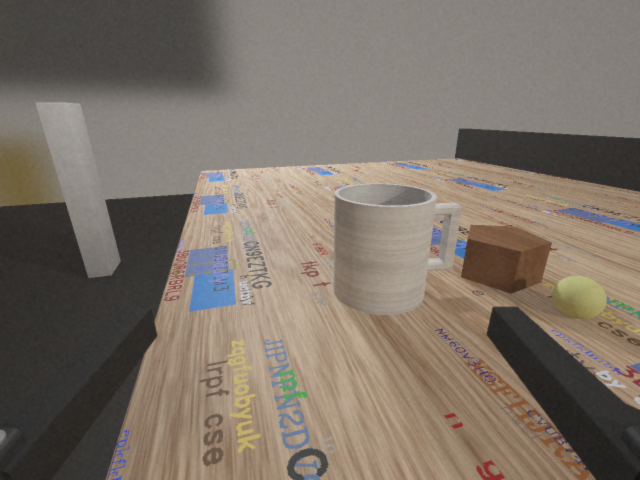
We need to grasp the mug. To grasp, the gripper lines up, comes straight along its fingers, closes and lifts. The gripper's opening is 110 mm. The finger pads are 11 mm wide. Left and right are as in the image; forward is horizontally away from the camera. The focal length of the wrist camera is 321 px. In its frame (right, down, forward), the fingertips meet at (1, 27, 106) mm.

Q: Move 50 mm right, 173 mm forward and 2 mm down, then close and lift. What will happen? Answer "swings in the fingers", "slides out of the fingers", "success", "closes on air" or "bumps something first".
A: success

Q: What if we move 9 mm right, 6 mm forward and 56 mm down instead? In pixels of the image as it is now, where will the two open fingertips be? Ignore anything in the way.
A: (210, 427) and (479, 427)

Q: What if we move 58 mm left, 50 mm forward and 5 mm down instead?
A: (85, 269) and (315, 268)

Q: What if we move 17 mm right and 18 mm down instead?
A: (212, 364) and (527, 363)

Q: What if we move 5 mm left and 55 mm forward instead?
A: (198, 254) and (423, 253)
